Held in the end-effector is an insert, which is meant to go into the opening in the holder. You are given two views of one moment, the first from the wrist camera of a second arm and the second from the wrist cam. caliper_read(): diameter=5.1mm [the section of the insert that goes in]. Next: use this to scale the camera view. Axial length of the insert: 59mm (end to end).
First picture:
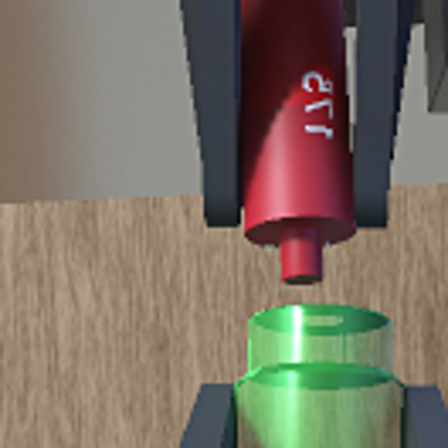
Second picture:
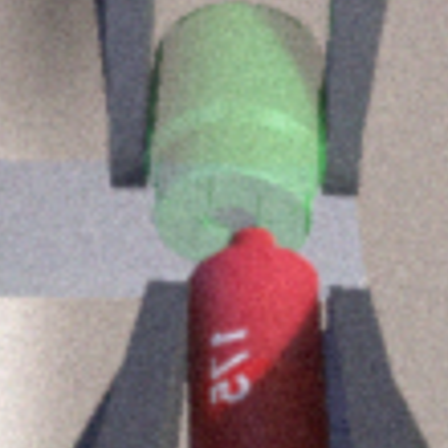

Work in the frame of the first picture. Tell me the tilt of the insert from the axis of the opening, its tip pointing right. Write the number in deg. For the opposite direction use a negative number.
3
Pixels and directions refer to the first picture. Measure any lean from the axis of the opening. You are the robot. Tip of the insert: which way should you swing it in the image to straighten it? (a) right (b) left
b
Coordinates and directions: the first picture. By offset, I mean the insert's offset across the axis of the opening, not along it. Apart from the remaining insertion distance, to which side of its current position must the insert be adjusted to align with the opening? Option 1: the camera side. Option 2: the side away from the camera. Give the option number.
2
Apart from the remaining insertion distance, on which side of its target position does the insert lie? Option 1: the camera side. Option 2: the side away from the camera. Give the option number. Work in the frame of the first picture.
1
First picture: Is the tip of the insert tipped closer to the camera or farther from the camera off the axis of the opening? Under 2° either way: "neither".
neither
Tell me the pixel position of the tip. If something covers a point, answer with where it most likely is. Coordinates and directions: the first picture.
[303, 280]
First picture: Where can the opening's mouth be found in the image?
[320, 320]
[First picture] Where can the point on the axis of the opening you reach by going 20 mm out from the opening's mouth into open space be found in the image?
[322, 162]
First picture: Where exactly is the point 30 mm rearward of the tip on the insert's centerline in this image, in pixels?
[291, 46]
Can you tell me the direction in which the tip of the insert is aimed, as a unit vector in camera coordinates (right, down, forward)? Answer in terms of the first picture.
[0.05, 0.97, -0.22]
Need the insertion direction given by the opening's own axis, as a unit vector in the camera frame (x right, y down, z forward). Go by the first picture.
[-0.01, 0.97, -0.23]
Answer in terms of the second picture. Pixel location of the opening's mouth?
[232, 223]
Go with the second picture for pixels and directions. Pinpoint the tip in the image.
[251, 241]
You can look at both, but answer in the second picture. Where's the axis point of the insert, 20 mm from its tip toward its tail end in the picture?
[257, 404]
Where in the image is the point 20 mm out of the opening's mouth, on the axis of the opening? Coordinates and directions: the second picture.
[224, 380]
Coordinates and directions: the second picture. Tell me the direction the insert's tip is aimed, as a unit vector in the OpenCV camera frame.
[-0.05, -0.75, 0.65]
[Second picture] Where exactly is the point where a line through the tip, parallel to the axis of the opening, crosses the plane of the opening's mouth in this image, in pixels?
[252, 210]
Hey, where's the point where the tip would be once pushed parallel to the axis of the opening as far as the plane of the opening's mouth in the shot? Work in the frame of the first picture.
[302, 315]
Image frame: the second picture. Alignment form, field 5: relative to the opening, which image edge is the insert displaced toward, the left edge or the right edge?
Right edge
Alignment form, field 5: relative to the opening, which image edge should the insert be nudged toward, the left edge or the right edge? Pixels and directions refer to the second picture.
Left edge
